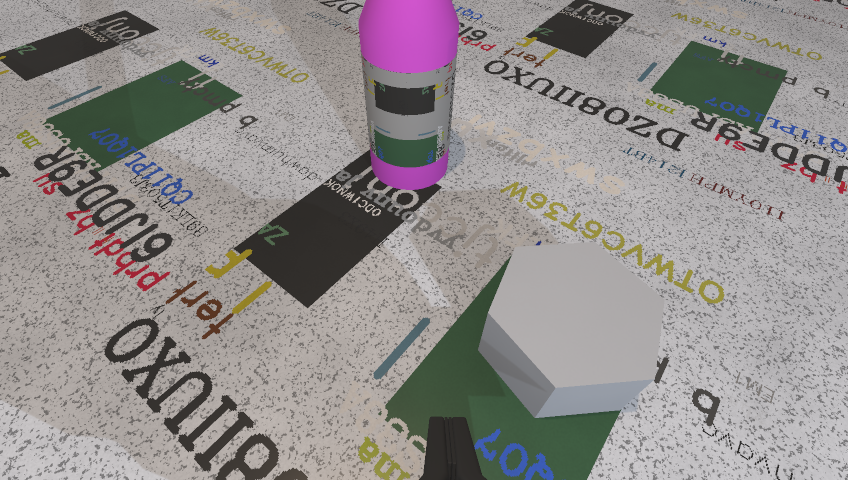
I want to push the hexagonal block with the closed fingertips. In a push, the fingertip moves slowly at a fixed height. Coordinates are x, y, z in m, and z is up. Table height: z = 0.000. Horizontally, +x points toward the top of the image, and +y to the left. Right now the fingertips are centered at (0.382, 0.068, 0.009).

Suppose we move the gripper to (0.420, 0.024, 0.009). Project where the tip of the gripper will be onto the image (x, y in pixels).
(561, 332)

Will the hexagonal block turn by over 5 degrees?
No.

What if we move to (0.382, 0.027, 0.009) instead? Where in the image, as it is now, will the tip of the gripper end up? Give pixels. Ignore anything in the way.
(574, 441)

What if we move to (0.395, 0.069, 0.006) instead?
(442, 401)

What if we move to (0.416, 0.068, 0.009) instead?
(443, 339)
